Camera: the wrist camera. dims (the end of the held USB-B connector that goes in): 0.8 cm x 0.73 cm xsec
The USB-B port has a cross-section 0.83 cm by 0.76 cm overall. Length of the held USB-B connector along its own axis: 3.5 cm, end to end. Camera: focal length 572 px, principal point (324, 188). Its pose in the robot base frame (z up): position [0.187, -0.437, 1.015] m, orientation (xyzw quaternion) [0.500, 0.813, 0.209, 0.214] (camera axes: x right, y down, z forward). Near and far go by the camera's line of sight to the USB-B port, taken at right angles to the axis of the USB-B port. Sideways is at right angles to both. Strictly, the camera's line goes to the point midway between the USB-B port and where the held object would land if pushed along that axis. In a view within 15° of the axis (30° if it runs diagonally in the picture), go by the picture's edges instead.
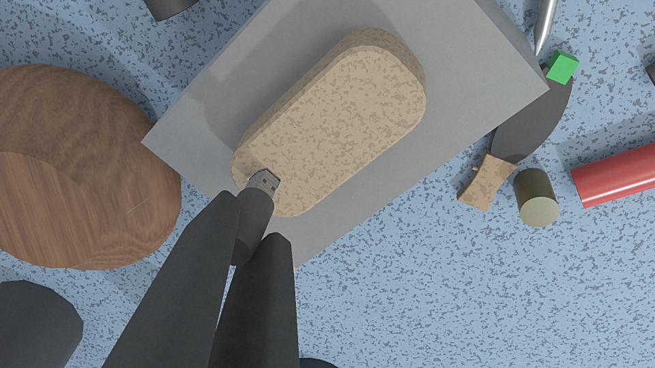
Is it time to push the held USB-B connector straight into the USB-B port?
Yes. It's lined up and straight, so guide it straight in.

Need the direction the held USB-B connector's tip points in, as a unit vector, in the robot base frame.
[0.01, 0.03, -1.00]

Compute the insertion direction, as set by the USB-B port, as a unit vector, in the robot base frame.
[0.00, 0.00, -1.00]

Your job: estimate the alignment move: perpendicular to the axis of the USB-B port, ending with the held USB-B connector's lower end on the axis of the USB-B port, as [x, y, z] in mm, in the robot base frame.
[0.0, 0.0, 0.0]

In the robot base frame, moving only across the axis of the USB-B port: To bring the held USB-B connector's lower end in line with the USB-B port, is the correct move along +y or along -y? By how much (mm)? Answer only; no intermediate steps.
0.0 mm

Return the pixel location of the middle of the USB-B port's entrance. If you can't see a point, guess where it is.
(266, 181)

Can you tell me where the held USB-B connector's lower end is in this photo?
(265, 181)

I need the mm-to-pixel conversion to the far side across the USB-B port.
2.6

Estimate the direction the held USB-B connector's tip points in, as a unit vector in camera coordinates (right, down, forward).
[0.16, -0.53, 0.83]

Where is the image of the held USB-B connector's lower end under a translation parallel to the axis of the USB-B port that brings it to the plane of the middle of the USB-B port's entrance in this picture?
(266, 181)

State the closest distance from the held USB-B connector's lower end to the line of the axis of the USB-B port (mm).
0.0 mm
